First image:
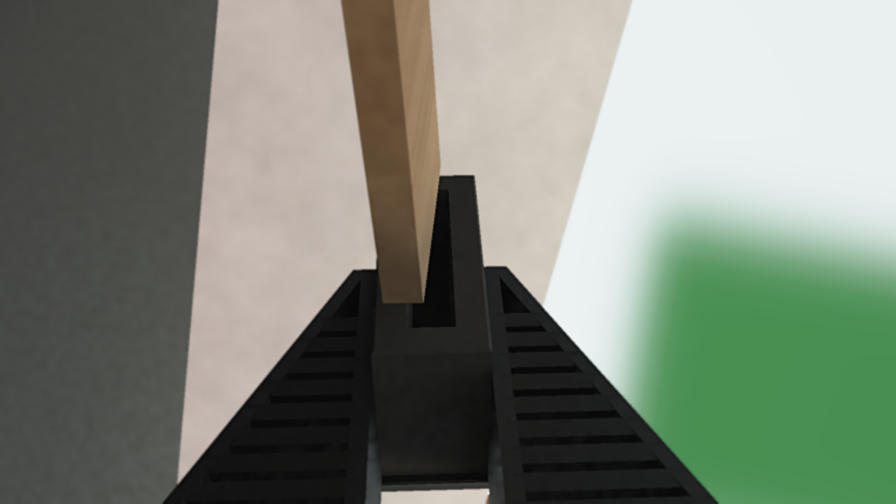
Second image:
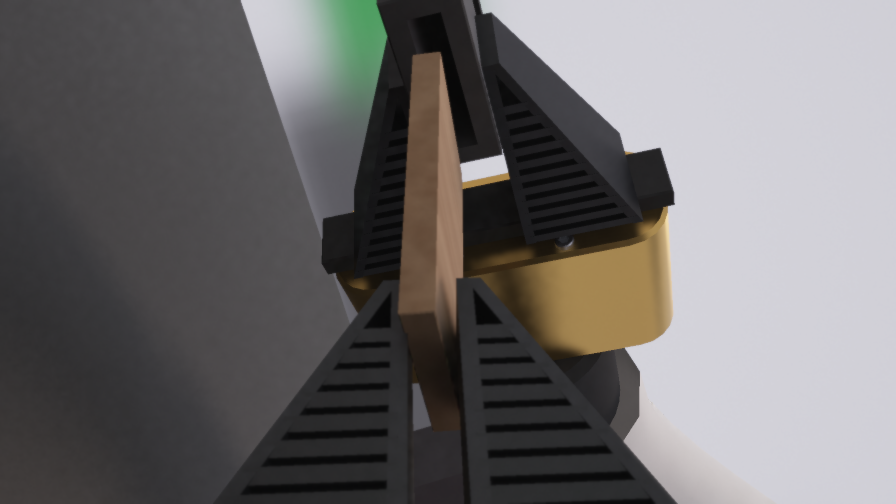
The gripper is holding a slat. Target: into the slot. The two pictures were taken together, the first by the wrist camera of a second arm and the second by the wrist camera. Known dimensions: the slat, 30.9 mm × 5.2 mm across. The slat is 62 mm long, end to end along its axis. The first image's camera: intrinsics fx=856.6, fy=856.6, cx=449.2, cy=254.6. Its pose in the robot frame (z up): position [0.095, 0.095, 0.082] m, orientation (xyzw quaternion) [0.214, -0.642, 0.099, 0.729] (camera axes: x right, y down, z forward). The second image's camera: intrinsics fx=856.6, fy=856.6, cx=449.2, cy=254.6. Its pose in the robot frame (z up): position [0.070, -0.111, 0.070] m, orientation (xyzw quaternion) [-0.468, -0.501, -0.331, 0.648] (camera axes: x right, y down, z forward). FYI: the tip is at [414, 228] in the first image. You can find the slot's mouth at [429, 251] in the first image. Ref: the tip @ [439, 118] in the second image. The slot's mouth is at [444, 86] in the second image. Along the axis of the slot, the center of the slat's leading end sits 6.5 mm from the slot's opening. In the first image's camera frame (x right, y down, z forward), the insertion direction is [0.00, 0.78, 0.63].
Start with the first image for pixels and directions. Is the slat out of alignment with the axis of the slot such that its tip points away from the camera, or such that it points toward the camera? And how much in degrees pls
1 degree away
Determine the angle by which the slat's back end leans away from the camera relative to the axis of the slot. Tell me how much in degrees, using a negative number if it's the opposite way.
-1
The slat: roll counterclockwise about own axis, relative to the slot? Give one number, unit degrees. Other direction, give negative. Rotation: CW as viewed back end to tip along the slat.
-6
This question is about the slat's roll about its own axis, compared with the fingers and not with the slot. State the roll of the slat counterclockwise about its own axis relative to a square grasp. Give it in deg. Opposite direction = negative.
8
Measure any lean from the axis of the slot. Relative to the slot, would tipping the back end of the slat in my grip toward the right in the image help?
Yes
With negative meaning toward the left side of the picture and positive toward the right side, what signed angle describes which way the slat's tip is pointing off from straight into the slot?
+3°
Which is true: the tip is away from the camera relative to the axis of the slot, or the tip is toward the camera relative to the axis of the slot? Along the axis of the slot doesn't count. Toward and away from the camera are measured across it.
toward
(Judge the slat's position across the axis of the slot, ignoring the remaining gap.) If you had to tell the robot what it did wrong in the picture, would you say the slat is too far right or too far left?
I'd say it's too far left.
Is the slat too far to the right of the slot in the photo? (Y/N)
N
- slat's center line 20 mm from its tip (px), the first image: [402, 104]
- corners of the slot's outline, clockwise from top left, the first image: [407, 190], [448, 189], [456, 326], [406, 328]
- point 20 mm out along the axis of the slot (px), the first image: [426, 135]
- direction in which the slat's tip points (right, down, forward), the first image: [0.05, 0.76, 0.65]
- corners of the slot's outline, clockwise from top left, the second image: [406, 20], [440, 12], [477, 144], [447, 150]
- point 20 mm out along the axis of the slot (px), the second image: [448, 148]
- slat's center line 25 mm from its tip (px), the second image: [437, 205]
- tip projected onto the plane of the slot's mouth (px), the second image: [438, 99]
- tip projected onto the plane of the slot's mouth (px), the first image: [416, 263]
